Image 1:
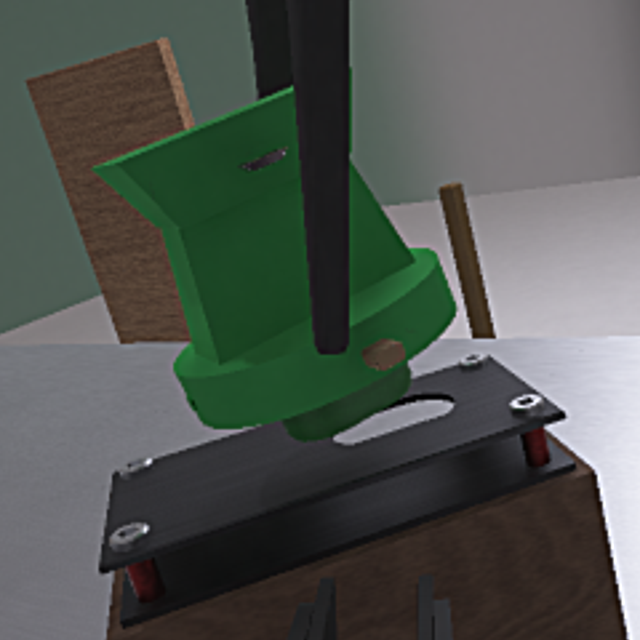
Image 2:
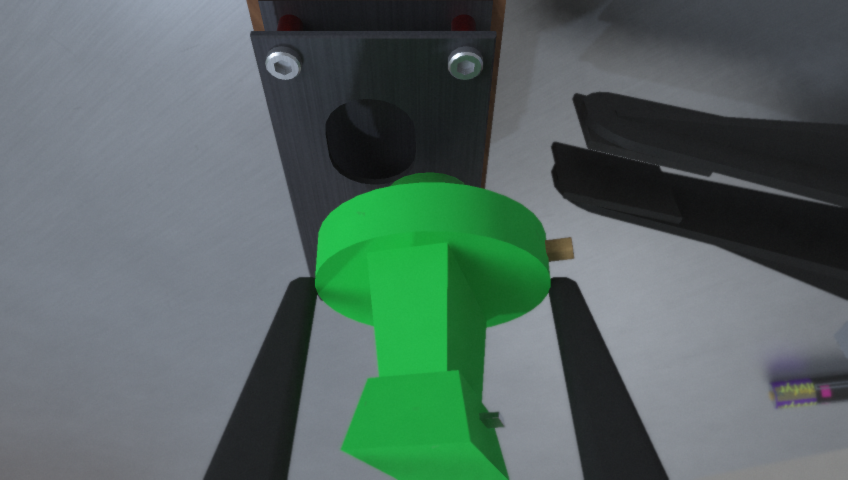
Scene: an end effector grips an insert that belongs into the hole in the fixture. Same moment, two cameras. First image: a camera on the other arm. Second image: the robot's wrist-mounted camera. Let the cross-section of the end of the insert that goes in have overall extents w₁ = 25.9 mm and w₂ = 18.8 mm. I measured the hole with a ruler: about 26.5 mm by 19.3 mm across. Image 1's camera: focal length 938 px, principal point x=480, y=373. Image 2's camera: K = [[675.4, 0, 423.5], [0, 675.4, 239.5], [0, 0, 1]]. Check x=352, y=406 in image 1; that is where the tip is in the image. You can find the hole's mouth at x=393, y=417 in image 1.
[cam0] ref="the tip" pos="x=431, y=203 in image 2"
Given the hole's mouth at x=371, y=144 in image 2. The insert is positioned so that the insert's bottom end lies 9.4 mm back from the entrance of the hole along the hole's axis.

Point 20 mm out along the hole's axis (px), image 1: x=368, y=325
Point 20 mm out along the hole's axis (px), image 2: x=366, y=217
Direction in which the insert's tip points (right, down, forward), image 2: [-0.01, -0.88, 0.47]
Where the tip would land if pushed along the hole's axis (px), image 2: x=431, y=171
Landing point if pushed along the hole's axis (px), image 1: x=365, y=451
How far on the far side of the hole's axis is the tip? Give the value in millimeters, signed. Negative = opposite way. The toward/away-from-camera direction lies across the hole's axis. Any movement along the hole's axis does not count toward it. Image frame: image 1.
-14.1
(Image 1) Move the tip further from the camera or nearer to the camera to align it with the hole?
Further
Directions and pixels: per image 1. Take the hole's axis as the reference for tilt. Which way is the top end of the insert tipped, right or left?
It's tipped left.
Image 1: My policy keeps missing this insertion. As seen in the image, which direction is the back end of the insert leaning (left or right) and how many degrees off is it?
Left, 8 degrees
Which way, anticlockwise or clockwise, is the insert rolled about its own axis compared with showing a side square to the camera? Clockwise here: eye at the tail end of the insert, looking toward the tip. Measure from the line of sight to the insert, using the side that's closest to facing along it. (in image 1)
Anticlockwise
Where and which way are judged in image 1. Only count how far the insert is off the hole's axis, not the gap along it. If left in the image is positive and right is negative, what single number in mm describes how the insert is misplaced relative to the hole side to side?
+7.1 mm
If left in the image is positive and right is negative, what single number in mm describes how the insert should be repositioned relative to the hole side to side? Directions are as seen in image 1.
-7.1 mm
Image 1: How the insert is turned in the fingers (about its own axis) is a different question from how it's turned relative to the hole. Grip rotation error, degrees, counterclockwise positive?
+15°
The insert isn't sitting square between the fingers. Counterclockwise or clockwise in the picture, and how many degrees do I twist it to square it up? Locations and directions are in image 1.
Clockwise, 15°
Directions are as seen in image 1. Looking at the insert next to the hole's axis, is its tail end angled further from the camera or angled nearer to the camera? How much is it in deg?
Nearer, 1°
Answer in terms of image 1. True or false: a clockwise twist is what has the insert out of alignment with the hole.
False
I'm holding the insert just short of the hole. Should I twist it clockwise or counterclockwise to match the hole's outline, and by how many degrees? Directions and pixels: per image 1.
Clockwise, 15 degrees.
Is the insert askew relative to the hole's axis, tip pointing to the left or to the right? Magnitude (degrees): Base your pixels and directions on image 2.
Left, 1°
